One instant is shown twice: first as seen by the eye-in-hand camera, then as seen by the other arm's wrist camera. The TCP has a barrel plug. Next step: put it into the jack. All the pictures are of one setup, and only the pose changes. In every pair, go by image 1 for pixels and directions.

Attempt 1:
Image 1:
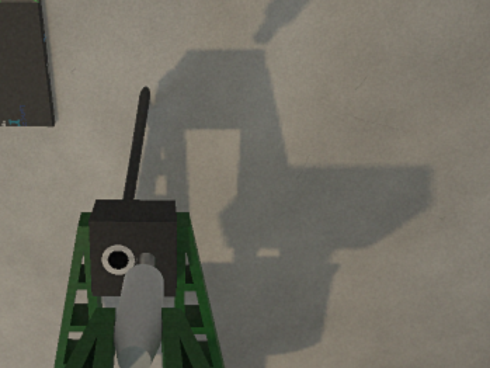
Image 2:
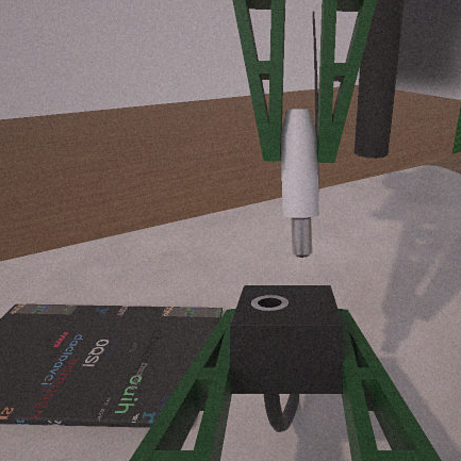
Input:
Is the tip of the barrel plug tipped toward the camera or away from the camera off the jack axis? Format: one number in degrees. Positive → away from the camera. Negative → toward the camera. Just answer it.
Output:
1

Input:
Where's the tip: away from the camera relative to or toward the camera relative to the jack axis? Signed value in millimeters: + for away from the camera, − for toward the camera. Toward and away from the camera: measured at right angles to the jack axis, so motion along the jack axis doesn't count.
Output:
-6.7

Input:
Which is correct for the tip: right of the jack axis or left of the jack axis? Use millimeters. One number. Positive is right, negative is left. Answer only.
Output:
7.8

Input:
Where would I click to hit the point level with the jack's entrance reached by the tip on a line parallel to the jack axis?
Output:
(147, 242)

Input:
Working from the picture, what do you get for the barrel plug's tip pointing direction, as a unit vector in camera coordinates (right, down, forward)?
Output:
[0.07, -0.23, 0.97]

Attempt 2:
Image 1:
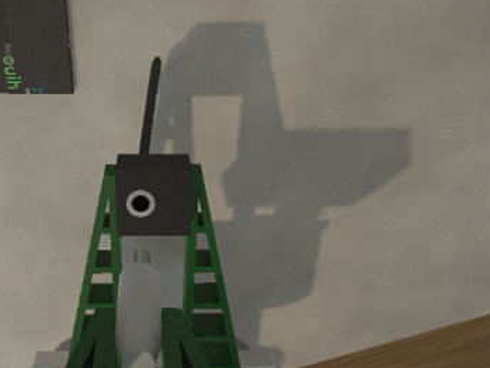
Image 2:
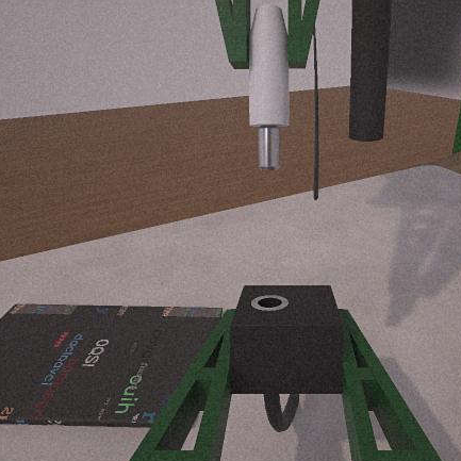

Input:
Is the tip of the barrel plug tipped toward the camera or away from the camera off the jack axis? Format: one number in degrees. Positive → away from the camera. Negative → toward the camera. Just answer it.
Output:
0

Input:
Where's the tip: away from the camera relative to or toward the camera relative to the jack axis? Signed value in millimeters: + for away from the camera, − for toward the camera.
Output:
0.0

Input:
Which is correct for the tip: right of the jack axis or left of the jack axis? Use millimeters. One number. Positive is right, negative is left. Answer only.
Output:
0.0

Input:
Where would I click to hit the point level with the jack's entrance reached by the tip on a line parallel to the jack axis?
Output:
(140, 203)

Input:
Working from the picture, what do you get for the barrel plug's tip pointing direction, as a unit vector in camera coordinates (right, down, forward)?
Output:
[0.01, -0.28, 0.96]

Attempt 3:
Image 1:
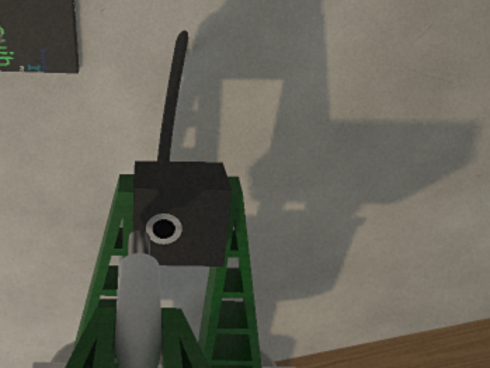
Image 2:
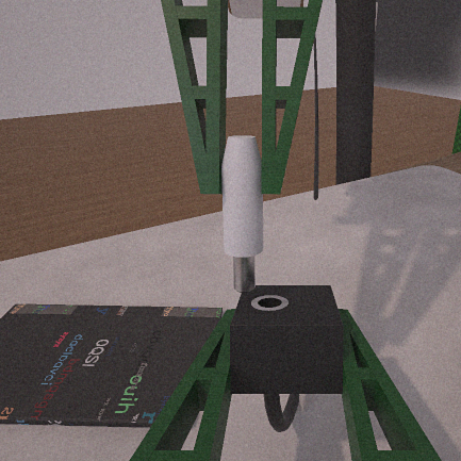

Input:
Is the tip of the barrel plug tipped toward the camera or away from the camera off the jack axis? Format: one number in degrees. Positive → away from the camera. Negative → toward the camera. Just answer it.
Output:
-8

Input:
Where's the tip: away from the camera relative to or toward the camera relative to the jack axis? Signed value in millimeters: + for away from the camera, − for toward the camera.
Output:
-0.3

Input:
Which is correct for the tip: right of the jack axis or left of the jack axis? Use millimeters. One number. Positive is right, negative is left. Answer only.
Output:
-6.4

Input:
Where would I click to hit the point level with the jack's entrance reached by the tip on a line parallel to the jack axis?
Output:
(139, 228)

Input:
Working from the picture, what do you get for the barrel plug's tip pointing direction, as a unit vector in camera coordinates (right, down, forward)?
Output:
[0.00, -0.52, 0.85]

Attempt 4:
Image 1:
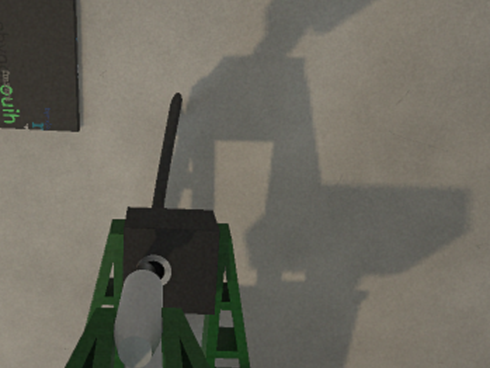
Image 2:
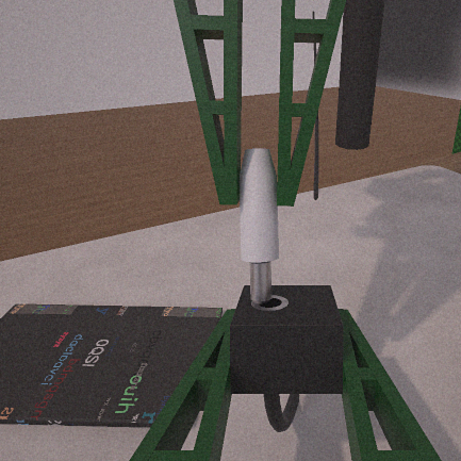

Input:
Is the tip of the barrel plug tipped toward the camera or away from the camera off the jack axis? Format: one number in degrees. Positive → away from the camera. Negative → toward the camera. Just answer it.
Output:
5

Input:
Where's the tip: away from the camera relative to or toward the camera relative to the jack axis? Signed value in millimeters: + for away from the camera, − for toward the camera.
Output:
0.0

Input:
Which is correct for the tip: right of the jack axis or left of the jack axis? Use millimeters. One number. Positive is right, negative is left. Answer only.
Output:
-2.2

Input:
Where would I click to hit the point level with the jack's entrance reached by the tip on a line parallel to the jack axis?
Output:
(145, 271)

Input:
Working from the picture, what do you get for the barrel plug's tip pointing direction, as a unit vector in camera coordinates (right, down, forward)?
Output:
[0.06, -0.11, 0.99]

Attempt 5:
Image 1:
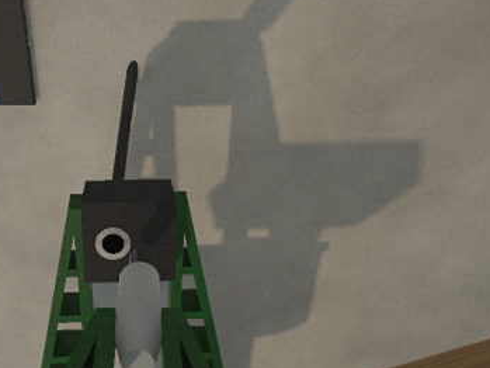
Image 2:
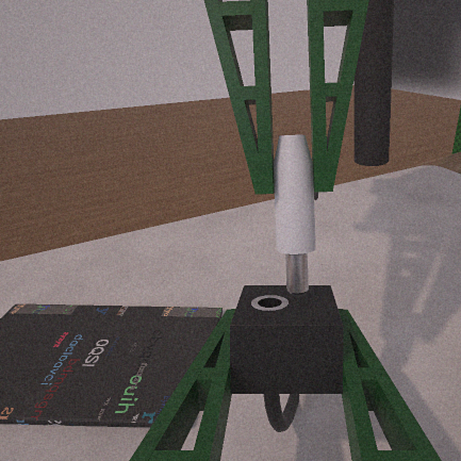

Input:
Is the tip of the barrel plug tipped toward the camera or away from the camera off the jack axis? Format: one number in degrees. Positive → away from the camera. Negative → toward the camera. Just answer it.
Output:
0

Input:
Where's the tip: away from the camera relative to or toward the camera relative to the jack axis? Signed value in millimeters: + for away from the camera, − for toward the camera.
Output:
1.9

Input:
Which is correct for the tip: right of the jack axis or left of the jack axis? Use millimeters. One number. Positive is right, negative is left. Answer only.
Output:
7.2

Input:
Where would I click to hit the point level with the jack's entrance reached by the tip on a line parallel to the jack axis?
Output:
(139, 249)

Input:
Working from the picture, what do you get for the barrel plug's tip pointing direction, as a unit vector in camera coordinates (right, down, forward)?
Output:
[0.01, -0.28, 0.96]
